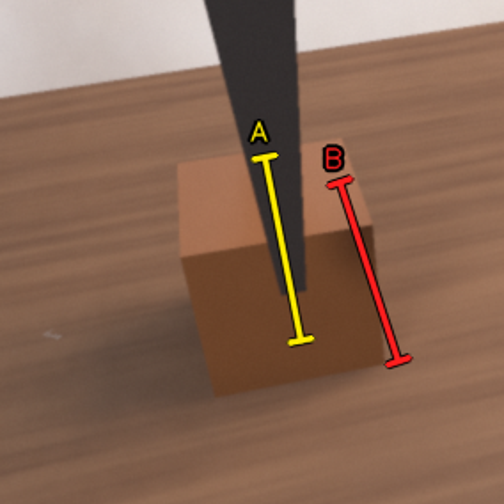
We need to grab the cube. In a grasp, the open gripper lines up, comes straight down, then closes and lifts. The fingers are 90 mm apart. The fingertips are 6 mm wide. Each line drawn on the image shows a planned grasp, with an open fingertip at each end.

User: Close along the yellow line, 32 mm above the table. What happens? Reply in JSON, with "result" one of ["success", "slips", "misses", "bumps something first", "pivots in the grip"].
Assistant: {"result": "success"}
